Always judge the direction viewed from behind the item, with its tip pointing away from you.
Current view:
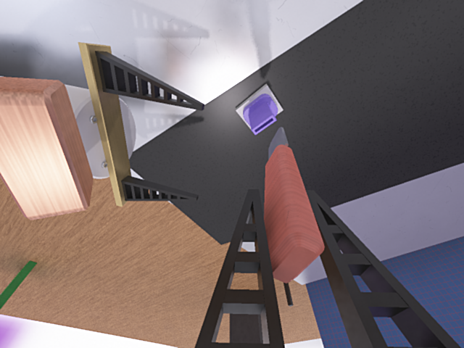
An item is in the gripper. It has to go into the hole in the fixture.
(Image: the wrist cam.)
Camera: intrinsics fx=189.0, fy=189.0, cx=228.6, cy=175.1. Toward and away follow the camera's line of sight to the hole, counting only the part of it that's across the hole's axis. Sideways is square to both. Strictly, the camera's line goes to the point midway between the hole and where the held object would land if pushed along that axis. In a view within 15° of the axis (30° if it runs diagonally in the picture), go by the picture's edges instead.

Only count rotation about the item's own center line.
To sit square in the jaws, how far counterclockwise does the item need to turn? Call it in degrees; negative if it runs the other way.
22
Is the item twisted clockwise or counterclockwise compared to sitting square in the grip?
Clockwise
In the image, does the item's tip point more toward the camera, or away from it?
Away
